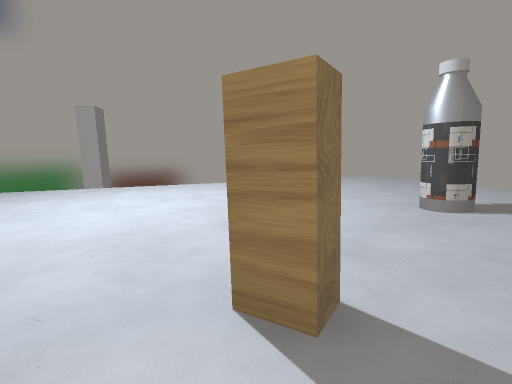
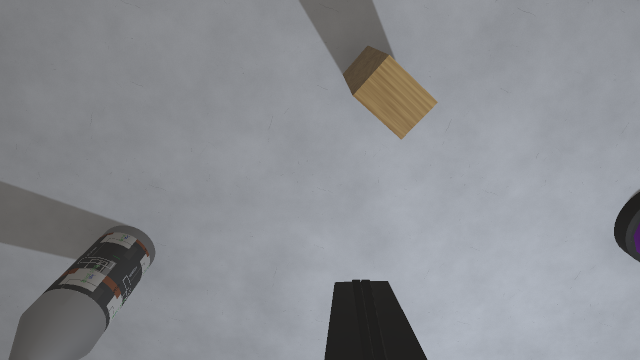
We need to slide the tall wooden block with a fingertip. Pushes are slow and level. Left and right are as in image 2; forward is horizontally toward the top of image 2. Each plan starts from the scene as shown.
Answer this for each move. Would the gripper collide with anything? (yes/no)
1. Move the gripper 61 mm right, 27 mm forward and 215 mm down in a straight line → yes
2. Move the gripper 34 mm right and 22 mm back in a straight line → no
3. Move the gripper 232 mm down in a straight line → no
